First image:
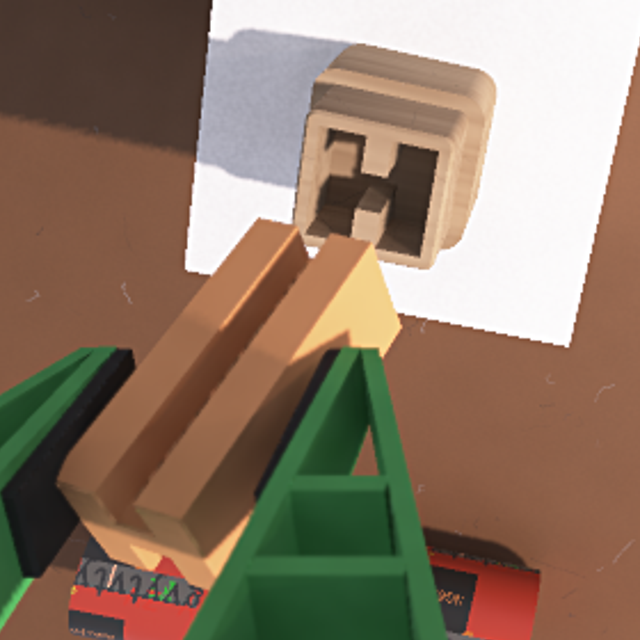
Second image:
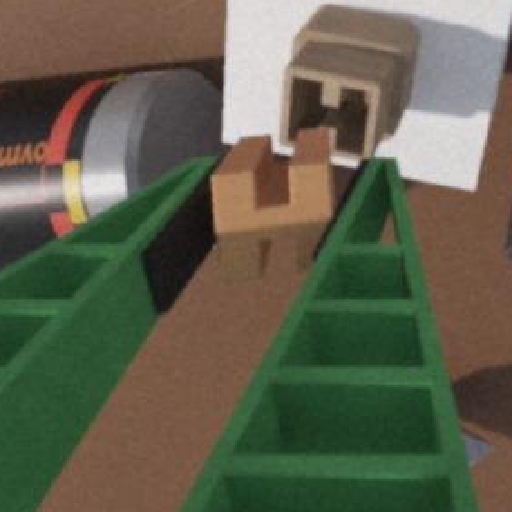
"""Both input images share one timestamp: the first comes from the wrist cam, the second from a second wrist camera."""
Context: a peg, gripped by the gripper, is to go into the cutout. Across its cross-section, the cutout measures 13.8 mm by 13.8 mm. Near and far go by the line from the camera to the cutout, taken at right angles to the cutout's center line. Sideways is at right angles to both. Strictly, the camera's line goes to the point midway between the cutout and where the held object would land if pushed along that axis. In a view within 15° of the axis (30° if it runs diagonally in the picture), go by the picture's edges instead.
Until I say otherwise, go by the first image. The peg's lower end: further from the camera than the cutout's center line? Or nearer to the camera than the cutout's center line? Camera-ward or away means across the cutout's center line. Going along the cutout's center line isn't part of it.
further
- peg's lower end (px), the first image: (332, 271)

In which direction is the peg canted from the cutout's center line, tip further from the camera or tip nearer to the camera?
nearer

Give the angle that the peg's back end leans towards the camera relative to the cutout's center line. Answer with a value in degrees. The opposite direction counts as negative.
-30
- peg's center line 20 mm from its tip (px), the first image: (217, 434)
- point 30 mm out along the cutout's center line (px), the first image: (295, 314)

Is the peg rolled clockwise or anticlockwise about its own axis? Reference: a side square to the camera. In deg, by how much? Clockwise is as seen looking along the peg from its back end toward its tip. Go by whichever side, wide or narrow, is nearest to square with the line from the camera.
36° anticlockwise
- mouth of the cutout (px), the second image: (328, 116)
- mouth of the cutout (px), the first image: (370, 193)
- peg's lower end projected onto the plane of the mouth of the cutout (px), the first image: (373, 202)
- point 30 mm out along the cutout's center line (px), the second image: (262, 228)
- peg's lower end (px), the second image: (288, 173)
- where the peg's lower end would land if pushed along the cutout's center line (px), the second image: (326, 110)

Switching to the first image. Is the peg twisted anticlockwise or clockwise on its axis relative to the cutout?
anticlockwise

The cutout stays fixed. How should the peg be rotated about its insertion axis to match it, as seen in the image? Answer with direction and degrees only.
clockwise 13 degrees

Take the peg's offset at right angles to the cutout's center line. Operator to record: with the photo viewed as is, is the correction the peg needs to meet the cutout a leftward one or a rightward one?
Leftward

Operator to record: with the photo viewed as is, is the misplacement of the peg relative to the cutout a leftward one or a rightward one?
Rightward
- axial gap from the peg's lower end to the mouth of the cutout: 18.5 mm
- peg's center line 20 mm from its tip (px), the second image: (281, 202)
